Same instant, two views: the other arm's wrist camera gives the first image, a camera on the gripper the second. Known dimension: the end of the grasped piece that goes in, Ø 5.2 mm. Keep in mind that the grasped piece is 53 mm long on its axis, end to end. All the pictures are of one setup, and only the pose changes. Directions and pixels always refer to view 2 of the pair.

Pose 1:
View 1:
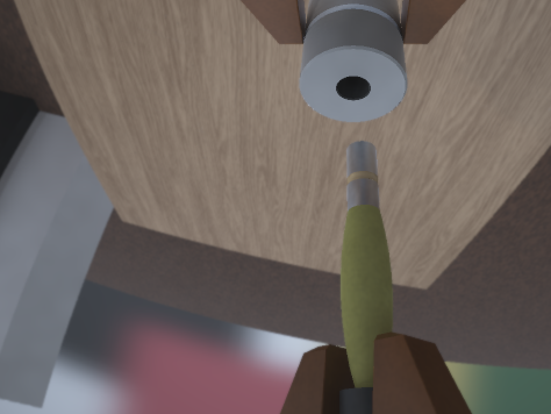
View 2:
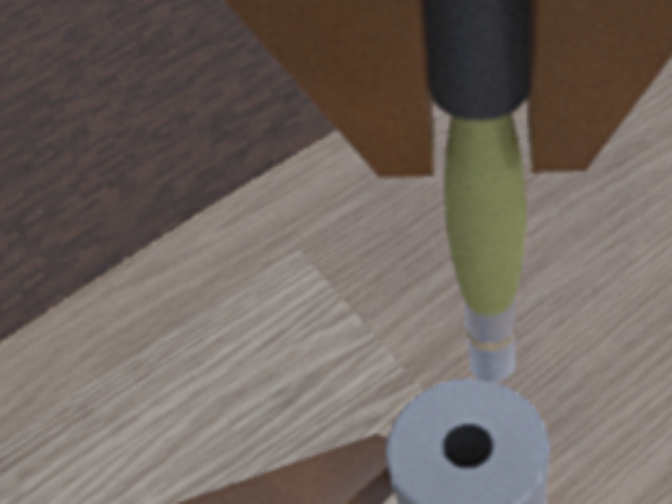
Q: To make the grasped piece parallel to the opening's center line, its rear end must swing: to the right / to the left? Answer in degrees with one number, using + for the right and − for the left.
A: 0

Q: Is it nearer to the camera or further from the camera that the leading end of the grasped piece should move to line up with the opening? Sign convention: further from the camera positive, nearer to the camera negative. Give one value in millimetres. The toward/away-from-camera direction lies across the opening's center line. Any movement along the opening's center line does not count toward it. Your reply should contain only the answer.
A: -5.6
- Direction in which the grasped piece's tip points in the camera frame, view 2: [0.04, 0.56, 0.83]

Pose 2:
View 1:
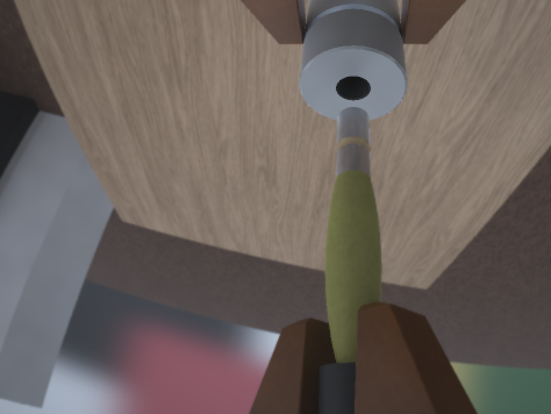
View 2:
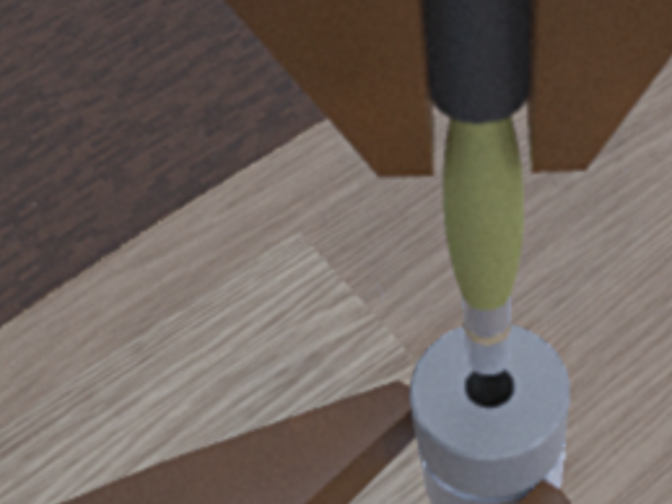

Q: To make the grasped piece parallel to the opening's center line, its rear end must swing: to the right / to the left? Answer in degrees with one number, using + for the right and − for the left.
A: 0

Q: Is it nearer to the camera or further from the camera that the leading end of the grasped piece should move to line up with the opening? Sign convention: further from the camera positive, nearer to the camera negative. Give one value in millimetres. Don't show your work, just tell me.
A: 0.0
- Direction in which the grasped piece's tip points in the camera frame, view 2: [0.03, 0.54, 0.84]

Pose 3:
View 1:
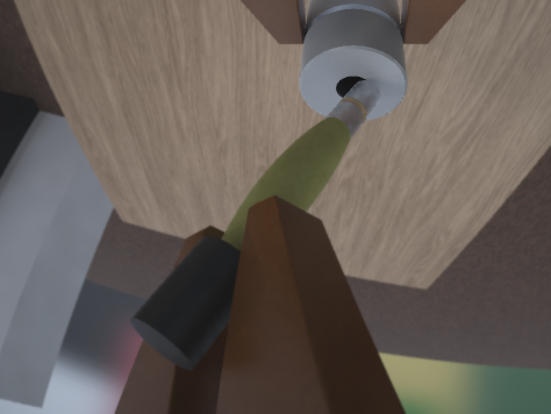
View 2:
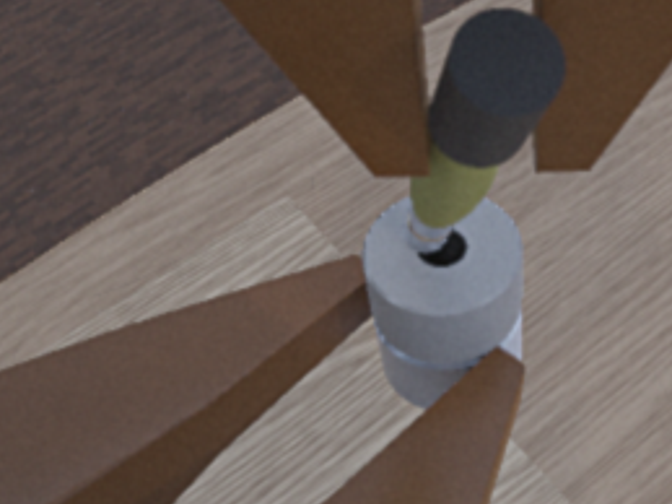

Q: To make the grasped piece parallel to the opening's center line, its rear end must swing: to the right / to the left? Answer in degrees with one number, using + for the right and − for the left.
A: -8

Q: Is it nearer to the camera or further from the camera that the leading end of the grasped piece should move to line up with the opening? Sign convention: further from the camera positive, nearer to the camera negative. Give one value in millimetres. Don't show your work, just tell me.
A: -1.5
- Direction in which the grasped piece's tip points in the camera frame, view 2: [-0.16, 0.10, 0.98]

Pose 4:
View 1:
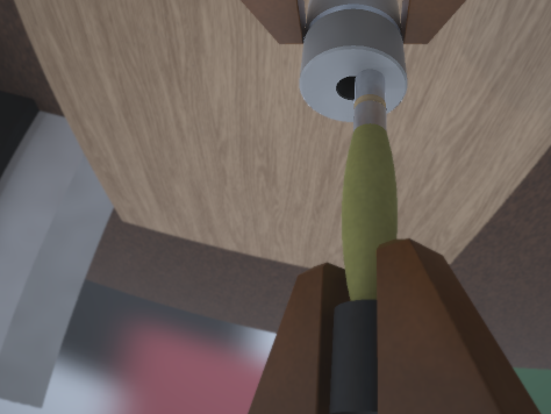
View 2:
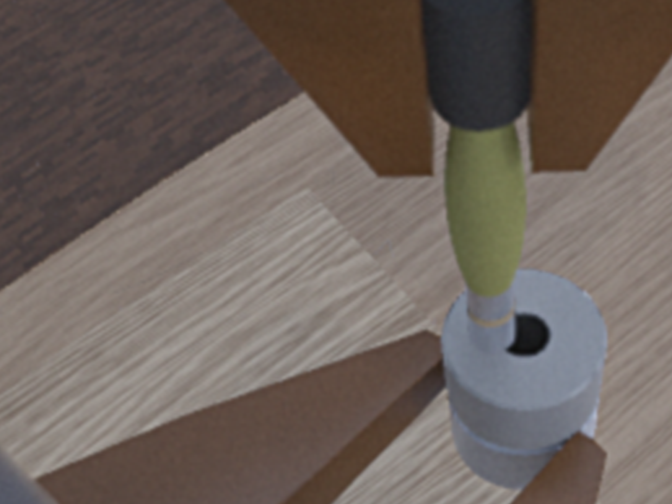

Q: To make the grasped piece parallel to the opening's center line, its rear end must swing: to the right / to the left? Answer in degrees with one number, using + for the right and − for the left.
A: 0

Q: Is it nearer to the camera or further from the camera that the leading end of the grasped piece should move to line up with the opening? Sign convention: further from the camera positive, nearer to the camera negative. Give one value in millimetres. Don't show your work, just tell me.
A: 0.1
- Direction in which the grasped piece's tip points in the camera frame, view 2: [0.03, 0.46, 0.89]
